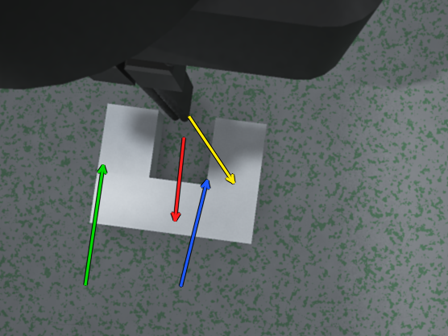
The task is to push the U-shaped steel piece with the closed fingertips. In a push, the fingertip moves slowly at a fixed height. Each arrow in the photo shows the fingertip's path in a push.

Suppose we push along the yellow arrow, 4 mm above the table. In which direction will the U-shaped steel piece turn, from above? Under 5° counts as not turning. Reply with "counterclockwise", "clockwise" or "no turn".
clockwise
